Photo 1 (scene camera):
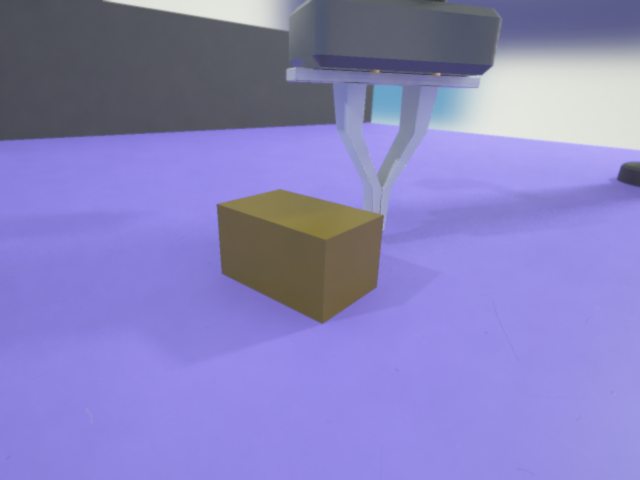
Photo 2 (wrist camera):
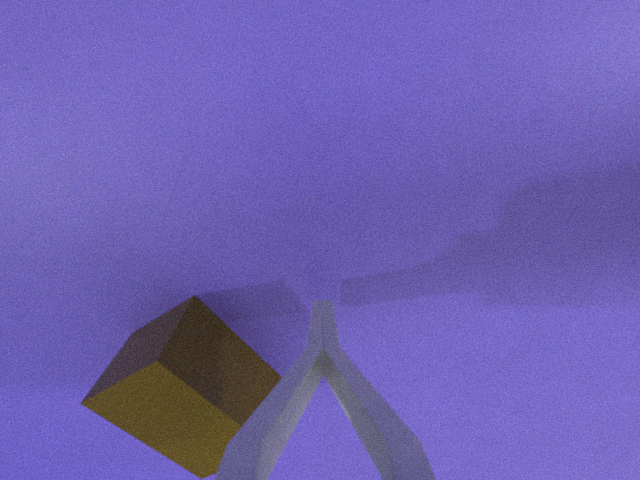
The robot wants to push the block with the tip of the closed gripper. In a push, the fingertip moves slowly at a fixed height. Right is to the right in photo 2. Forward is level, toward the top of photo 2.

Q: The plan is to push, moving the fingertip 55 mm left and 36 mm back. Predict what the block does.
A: It slides along with almost no turn.

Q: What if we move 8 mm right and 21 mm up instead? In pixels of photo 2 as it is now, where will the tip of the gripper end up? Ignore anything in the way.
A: (344, 351)
